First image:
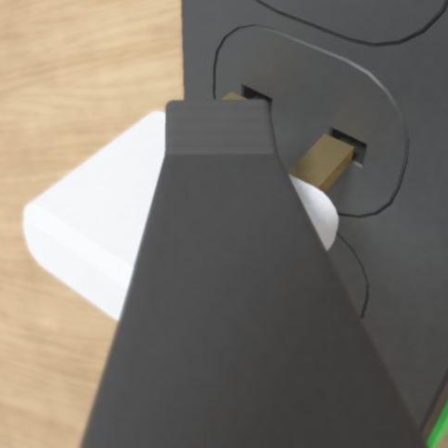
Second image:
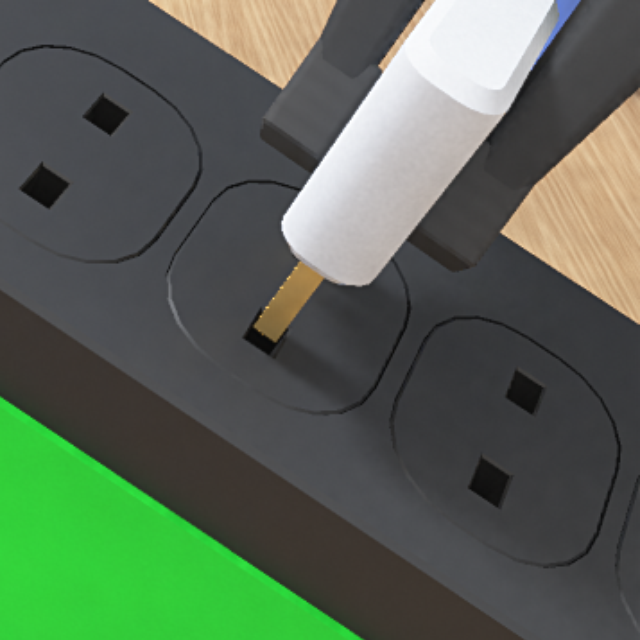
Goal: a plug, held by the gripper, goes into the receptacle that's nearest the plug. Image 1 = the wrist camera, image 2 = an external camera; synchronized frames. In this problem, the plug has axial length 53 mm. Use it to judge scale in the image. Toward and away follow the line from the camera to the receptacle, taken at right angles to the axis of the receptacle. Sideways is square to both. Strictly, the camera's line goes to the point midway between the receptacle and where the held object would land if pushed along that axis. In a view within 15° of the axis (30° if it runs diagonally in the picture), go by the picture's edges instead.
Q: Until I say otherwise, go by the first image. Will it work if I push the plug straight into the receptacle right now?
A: No. Tilt the plug's rear end 5 degrees toward the top of the picture and 3 degrees further from the camera, pivoting on its tip. Twist it 2 degrees anticlockwise, as seen from its rear end. Shift the plug 1.1 mm toward the bottom of the picture and 0.7 mm nearer to the camera. Then guide it straight in.
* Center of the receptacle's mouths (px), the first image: [299, 123]
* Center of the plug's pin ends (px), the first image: [289, 124]
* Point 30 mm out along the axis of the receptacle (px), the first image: [198, 201]
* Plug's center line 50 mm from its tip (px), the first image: [122, 283]
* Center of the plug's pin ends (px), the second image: [294, 290]
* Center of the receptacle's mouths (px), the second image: [292, 291]
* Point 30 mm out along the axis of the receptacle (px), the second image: [391, 159]
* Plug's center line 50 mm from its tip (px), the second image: [482, 34]
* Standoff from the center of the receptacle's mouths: 1.4 mm
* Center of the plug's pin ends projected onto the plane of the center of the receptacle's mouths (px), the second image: [289, 295]
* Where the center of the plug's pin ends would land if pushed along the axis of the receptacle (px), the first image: [293, 121]
